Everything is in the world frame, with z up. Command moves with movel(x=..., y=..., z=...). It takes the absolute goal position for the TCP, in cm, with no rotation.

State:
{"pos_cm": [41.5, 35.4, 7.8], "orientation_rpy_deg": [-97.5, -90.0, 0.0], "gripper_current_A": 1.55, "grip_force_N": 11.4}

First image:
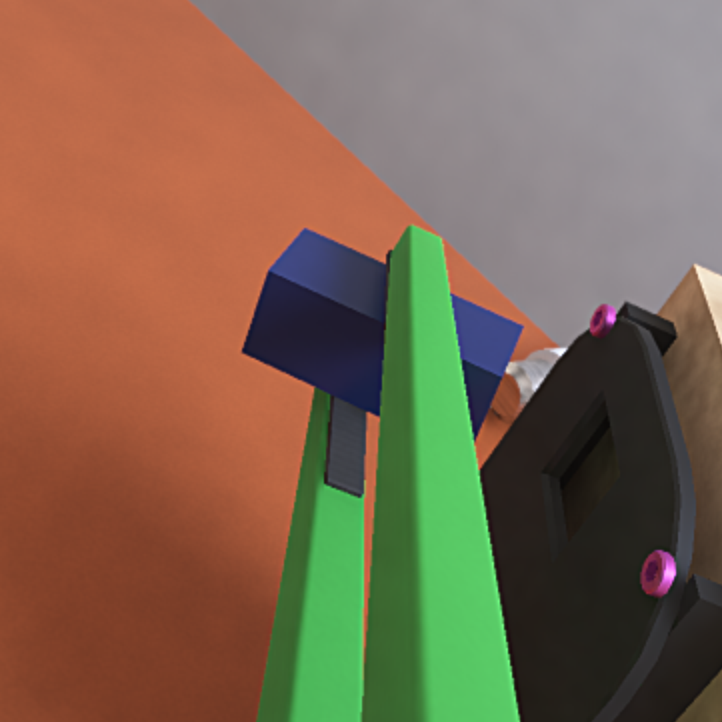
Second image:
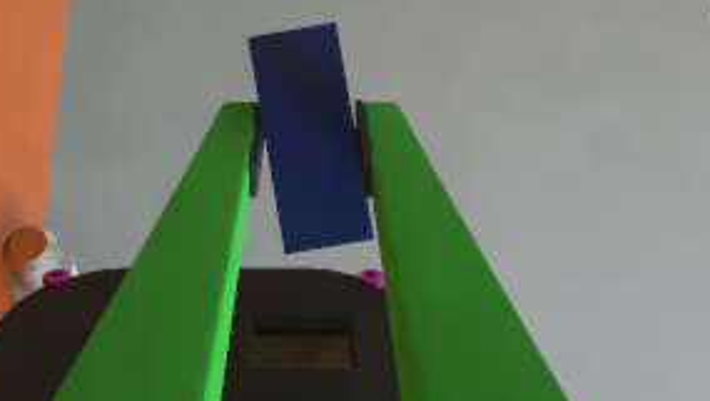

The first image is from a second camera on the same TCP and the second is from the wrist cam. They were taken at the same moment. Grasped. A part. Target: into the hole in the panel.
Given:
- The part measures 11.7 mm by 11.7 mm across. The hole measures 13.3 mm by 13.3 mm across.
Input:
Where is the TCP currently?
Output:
[41.5, 35.4, 7.8]
